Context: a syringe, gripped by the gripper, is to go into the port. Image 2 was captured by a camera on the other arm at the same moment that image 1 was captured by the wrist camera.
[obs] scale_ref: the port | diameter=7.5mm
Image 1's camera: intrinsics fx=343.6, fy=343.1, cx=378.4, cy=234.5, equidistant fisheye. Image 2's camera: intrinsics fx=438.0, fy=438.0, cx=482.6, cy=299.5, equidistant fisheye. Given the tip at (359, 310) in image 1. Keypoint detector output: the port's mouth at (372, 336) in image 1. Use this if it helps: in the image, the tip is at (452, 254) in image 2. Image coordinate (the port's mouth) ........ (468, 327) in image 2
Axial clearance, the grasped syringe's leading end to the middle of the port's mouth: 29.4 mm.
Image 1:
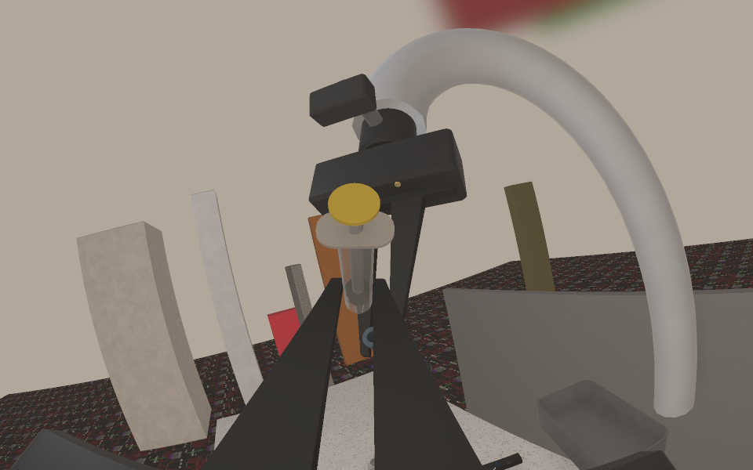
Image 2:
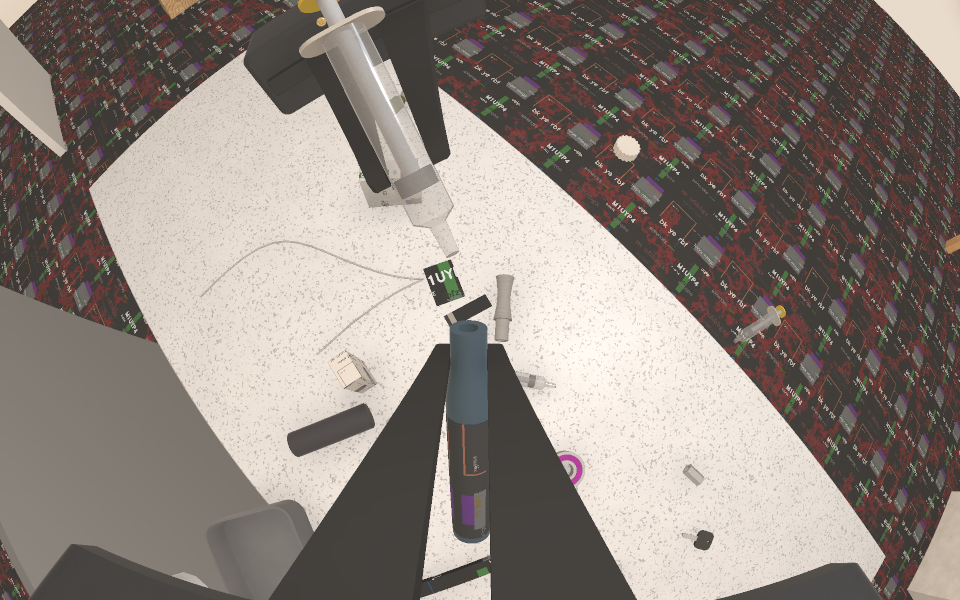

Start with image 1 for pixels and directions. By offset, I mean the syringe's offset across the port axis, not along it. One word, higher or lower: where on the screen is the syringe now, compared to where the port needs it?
higher

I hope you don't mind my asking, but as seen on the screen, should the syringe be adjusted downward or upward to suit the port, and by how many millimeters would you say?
Downward, 7 mm

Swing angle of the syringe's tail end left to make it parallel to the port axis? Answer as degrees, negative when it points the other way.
25

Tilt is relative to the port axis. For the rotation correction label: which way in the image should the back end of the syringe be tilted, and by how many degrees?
Left, 25°

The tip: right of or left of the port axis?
right

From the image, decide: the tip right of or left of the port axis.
right
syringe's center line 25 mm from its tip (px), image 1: (358, 292)
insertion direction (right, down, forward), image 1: [0.39, 0.52, 0.76]
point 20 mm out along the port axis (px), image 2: (467, 275)
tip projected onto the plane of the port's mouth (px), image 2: (454, 336)
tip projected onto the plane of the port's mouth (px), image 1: (379, 326)

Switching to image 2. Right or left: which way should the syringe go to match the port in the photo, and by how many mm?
Right, 5 mm

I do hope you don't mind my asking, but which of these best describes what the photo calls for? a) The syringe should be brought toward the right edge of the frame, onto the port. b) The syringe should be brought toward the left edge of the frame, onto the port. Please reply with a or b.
a
